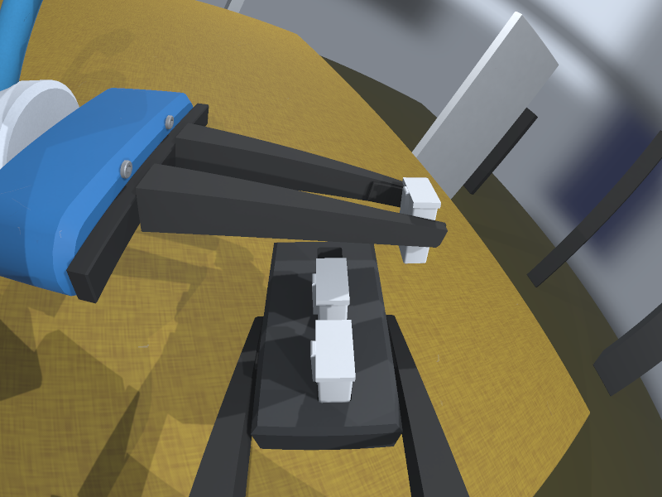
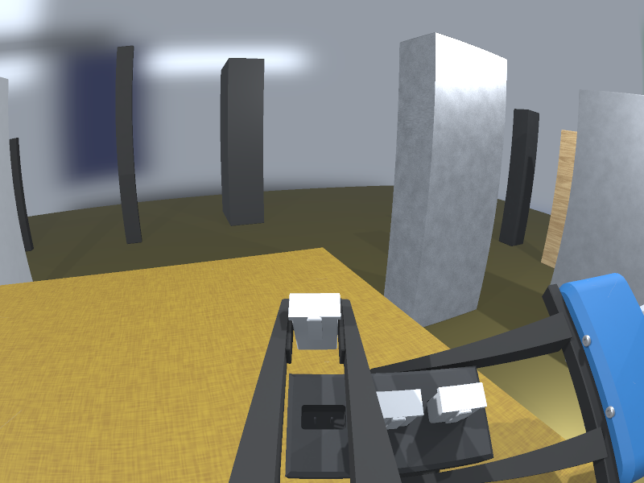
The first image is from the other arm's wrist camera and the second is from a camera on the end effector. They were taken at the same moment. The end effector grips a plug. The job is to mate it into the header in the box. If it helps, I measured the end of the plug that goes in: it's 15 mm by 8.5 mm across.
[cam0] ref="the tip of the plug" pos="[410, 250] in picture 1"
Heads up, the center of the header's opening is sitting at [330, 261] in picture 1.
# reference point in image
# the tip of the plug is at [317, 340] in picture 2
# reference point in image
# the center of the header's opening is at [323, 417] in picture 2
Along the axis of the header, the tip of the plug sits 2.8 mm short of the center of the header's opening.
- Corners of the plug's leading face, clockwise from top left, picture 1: [396, 238], [417, 237], [426, 263], [403, 264]
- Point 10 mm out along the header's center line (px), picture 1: [330, 240]
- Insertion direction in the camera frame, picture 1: [0.00, 0.75, 0.67]
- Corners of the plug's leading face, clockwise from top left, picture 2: [298, 330], [336, 330], [337, 349], [297, 350]
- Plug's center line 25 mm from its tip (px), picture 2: [314, 306]
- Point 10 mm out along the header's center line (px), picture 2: [324, 410]
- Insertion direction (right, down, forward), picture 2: [-0.02, 0.68, 0.73]
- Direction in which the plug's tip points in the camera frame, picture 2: [0.02, 0.68, 0.73]
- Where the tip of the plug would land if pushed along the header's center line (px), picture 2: [317, 343]
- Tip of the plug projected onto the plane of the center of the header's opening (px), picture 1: [409, 255]

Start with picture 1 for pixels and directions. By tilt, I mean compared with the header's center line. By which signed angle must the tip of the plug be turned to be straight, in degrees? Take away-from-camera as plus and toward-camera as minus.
+2°

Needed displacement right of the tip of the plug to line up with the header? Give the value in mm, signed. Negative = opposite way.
-29.0

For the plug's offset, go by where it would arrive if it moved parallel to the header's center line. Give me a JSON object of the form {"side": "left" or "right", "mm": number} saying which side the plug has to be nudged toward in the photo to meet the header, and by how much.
{"side": "left", "mm": 29.0}

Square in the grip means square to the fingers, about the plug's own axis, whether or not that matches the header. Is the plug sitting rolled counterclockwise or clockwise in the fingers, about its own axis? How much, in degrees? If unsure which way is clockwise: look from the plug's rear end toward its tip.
0°

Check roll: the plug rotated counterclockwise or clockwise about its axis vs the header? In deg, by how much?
0°

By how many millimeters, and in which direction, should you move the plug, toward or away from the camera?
7.9 mm toward the camera

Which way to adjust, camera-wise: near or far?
Near.

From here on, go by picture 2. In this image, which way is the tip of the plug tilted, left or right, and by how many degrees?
Right, 2 degrees

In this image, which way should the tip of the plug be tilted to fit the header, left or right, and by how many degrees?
Left, 2 degrees
